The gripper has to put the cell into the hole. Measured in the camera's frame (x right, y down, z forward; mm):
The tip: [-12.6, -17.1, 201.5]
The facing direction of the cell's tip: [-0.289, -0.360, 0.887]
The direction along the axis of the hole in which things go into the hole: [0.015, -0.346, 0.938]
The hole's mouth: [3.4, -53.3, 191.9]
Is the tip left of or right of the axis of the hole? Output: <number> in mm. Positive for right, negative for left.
-15.9
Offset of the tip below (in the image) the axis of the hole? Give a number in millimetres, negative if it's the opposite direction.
37.3
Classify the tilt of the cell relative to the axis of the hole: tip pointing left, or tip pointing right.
Left
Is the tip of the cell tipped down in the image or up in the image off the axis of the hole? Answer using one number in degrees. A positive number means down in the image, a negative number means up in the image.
-2
